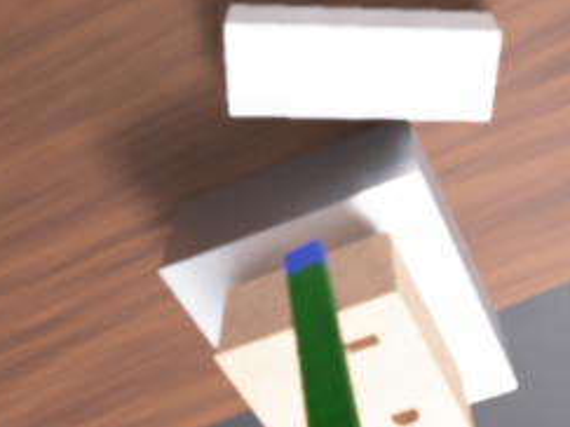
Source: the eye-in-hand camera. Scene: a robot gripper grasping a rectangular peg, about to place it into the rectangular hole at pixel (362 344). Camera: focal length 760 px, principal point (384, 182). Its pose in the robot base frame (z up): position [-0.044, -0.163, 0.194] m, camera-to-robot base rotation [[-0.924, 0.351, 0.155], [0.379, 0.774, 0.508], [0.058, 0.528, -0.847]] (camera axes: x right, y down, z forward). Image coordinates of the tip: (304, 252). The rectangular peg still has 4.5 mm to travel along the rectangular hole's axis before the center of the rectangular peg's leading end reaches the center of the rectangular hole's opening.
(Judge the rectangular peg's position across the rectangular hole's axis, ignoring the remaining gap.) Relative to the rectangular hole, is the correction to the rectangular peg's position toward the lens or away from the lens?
Away from the lens

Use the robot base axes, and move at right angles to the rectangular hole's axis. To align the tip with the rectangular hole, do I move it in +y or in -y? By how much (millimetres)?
34.1 mm +y

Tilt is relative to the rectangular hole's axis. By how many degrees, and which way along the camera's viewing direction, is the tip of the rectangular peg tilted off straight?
4° away from the camera

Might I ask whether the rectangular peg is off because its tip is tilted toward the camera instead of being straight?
No

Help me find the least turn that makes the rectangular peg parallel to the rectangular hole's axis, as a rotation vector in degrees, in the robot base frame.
[-1, 8, 0]

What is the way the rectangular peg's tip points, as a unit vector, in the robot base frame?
[0.14, 0.01, -0.99]

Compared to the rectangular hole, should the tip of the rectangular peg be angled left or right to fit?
Right.

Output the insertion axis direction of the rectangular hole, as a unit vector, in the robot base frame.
[0.00, 0.00, -1.00]

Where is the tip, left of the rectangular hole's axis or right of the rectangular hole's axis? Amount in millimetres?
13.2 mm left

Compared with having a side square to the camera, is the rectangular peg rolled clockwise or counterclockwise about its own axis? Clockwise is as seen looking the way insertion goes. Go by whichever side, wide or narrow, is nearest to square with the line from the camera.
counterclockwise

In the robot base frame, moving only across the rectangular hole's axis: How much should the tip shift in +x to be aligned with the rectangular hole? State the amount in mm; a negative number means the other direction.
0.8
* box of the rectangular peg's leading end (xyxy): [283, 238, 324, 266]
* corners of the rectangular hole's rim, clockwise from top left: (343, 344), (375, 333), (381, 343), (349, 354)
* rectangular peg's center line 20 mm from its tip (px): (313, 308)
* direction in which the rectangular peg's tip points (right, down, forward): [-0.18, -0.46, 0.87]
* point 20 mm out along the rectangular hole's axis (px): (365, 407)
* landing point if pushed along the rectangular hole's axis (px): (304, 240)
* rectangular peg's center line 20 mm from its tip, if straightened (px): (300, 315)
